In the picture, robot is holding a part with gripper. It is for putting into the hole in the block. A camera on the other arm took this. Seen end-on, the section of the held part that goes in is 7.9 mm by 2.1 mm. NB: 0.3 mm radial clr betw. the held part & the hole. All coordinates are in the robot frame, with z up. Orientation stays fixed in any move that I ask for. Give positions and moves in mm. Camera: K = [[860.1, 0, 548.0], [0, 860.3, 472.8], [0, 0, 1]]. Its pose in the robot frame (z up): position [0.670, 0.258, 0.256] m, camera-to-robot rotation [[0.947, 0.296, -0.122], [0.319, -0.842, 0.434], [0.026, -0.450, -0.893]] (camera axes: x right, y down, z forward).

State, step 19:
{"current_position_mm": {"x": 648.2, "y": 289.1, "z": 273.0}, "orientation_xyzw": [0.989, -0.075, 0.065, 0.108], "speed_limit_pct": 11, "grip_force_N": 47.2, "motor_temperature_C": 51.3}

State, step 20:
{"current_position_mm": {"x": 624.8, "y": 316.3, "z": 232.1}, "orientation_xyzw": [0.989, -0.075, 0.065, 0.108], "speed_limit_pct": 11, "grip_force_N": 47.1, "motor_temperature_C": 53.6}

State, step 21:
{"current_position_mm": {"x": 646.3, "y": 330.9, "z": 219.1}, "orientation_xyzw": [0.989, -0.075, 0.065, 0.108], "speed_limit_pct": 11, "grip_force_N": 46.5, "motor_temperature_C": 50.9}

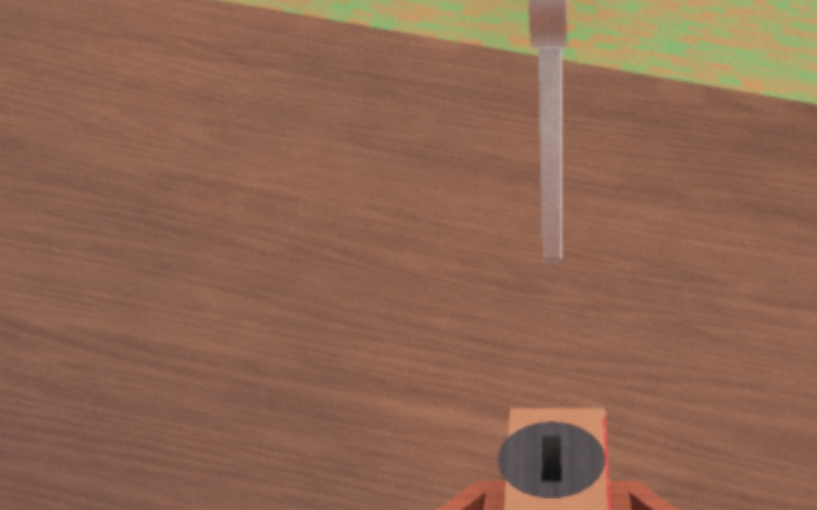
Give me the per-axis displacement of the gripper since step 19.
{"x": -1.9, "y": 41.8, "z": -53.9}

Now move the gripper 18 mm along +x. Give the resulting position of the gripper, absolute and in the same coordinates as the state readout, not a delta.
{"x": 664.3, "y": 330.9, "z": 219.1}

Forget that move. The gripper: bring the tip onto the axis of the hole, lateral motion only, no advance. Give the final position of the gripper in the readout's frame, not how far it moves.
{"x": 648.7, "y": 322.8, "z": 221.6}
